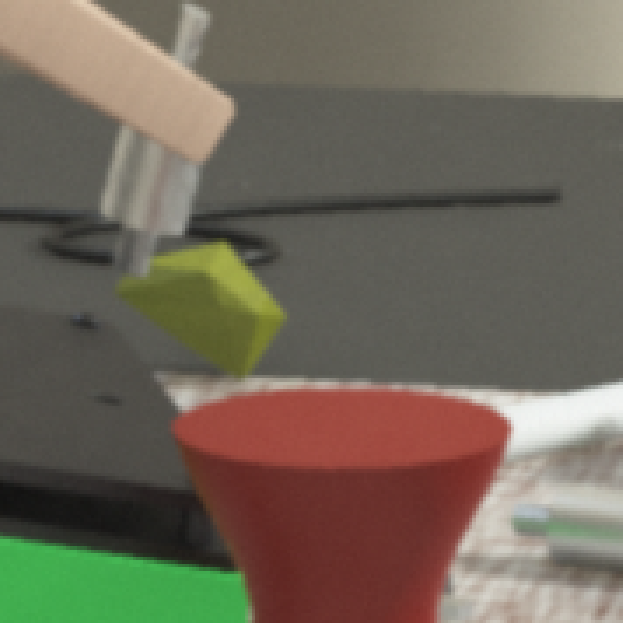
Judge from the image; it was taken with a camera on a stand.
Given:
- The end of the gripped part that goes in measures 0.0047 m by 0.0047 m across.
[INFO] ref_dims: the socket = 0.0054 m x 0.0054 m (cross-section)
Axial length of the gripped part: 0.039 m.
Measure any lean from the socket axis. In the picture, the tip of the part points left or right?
left
